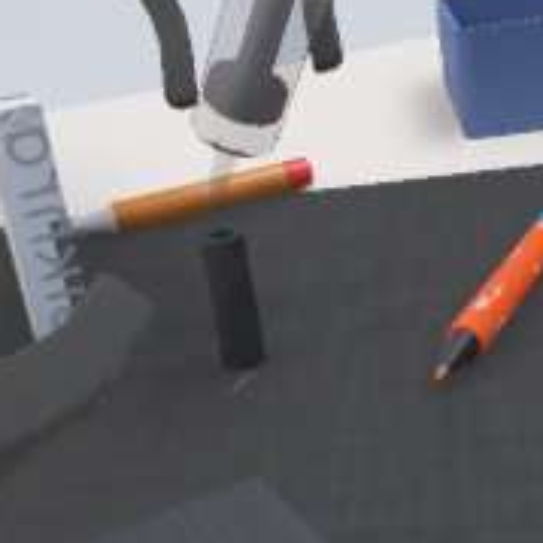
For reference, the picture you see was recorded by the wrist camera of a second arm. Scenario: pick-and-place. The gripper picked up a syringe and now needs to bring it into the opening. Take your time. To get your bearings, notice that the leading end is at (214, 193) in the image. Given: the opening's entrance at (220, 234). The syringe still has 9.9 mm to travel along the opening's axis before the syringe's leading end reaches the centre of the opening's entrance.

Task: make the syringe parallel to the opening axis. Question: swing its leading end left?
no
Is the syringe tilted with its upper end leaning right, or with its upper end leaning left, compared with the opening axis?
right
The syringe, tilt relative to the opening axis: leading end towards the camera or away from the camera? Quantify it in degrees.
21.8° away
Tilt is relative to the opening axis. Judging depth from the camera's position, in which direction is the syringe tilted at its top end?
Toward the camera's position
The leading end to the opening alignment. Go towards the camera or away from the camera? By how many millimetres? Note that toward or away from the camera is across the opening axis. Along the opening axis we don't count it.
Hard to tell from this view: probably between 11 mm towards and 1 mm away. I'd look again from closer, or from another side.
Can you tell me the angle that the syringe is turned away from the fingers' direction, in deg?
71.7
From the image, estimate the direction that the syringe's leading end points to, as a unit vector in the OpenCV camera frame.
[-0.32, 0.74, 0.60]
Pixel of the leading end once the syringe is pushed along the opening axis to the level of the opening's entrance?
(221, 231)
